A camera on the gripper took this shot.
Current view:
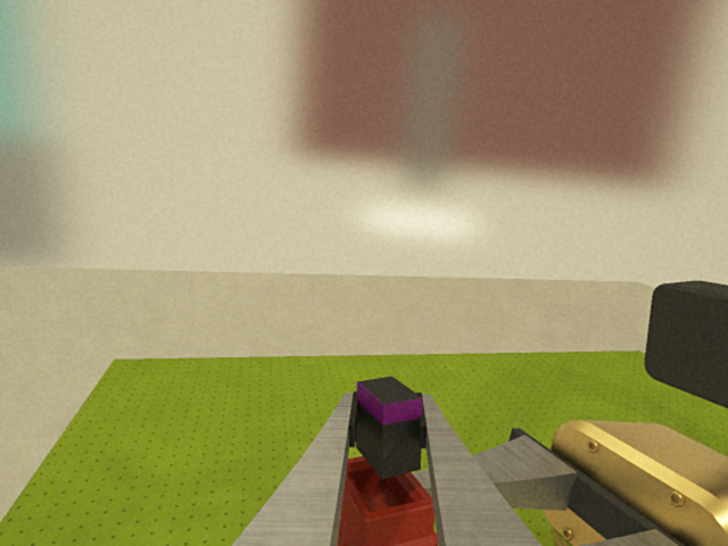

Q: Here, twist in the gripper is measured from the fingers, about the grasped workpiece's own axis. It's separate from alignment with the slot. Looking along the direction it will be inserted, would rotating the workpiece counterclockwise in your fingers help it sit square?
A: No
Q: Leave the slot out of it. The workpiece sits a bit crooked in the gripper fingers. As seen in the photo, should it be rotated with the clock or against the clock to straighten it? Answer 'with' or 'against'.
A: with
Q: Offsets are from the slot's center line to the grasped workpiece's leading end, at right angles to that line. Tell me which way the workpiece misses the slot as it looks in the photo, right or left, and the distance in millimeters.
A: Right, 1.4 millimeters
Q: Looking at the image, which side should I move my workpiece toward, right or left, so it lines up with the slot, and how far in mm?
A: Left, 1.4 mm
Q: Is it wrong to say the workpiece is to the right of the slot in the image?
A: No
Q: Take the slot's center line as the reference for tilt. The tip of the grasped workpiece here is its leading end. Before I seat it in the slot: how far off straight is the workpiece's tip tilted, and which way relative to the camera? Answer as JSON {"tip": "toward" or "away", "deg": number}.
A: {"tip": "toward", "deg": 2}
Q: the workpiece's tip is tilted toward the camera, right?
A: yes
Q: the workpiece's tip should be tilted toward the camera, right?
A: no
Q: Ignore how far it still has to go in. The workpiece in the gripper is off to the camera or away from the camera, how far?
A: Away from the camera, 1.3 mm.
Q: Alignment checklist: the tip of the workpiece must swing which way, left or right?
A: left
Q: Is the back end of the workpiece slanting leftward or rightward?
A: It slants leftward.
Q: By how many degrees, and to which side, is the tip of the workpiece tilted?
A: 3° to the right
